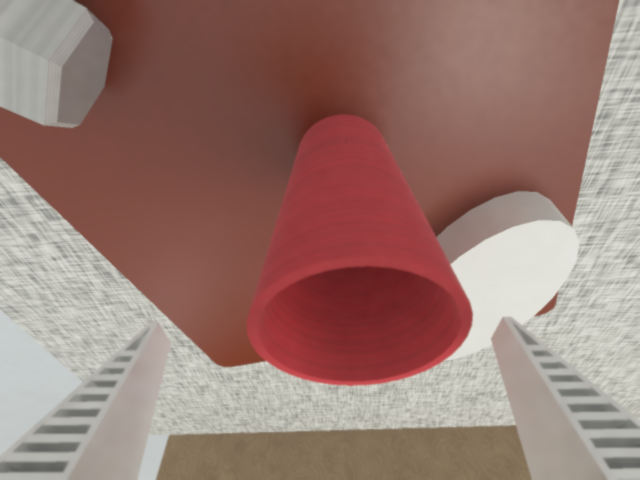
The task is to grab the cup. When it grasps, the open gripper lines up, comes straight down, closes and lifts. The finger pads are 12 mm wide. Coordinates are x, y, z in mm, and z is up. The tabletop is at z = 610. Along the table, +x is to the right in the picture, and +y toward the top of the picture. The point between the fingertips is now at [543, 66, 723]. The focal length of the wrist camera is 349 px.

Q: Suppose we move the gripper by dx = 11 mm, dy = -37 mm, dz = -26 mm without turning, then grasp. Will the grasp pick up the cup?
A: No
